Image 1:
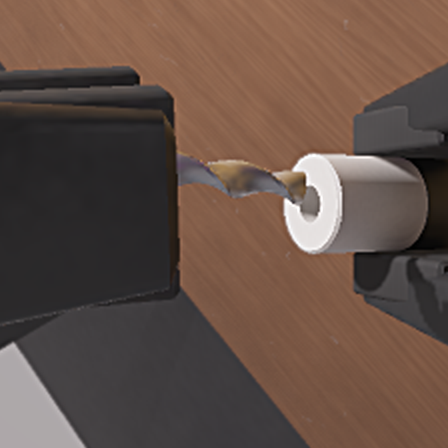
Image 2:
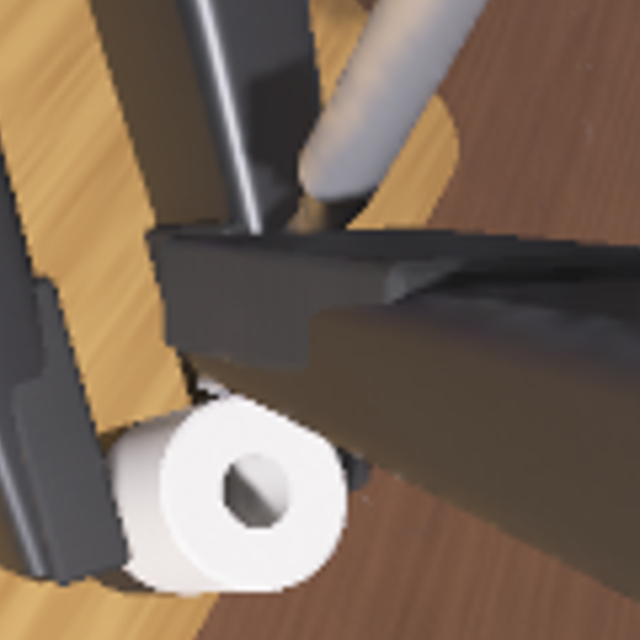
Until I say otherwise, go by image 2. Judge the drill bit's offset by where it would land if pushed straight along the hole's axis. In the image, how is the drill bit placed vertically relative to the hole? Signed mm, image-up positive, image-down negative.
+7.4 mm

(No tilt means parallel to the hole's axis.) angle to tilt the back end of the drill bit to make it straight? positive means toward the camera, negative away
-6.0°

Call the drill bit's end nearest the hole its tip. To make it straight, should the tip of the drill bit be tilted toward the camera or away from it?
The tip should be tilted 6.0° toward the camera.

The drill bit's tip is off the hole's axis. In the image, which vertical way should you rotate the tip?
Up

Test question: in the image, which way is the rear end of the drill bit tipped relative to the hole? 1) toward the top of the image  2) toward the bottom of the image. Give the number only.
1

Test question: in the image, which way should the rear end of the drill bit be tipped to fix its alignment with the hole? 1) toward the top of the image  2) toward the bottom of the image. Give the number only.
2

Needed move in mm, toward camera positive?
-2.4 mm
